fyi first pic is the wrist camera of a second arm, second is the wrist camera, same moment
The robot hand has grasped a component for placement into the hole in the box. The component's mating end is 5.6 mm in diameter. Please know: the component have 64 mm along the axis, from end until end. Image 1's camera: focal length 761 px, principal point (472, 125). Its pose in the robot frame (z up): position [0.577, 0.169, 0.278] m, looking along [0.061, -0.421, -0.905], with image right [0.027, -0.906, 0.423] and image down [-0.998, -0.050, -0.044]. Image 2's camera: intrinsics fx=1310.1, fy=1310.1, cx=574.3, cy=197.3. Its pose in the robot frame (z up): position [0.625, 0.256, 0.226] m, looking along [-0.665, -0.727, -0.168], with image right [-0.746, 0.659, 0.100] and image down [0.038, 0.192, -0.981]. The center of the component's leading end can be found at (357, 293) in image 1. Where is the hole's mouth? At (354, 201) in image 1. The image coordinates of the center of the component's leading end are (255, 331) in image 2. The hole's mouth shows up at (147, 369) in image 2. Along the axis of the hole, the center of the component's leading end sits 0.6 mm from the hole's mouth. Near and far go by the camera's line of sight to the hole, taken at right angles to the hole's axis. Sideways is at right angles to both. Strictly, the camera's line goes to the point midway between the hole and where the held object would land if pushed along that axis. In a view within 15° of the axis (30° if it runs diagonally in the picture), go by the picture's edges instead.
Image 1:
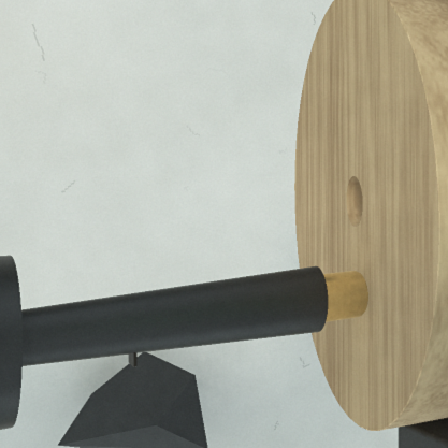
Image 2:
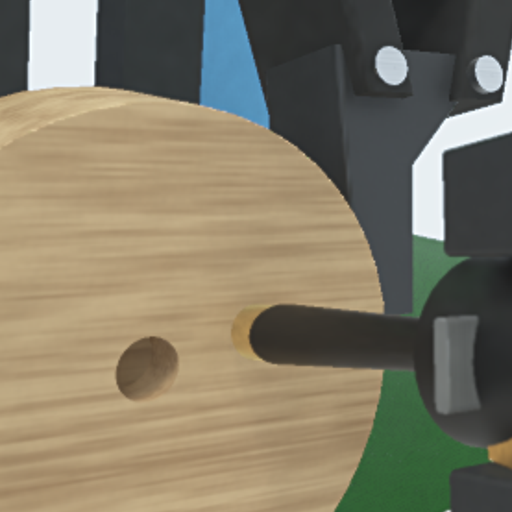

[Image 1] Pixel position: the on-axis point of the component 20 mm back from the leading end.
(191, 315)
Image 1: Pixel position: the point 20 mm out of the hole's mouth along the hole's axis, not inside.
(186, 209)
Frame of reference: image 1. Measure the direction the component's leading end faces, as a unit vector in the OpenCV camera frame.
[0.79, 0.02, 0.61]
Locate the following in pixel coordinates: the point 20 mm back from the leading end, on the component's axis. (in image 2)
(370, 340)
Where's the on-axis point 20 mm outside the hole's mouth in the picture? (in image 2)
(259, 426)
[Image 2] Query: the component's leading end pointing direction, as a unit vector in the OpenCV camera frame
[-0.69, 0.03, 0.72]
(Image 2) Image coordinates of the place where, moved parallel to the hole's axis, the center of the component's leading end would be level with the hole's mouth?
(251, 330)
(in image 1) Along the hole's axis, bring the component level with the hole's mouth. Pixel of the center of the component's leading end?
(362, 293)
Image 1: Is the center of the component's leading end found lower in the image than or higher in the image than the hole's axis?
Lower
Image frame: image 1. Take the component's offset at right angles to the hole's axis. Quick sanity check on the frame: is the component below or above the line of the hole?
Below
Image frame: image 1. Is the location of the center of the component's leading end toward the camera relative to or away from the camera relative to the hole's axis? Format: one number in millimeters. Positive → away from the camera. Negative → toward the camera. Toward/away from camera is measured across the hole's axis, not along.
-1
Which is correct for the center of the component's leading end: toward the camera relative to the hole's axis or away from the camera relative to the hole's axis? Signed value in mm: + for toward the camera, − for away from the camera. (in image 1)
1
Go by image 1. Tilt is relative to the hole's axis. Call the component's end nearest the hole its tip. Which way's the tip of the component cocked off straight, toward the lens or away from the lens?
Away
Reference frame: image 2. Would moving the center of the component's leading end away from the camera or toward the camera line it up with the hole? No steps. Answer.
Toward
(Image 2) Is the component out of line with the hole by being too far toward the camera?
No
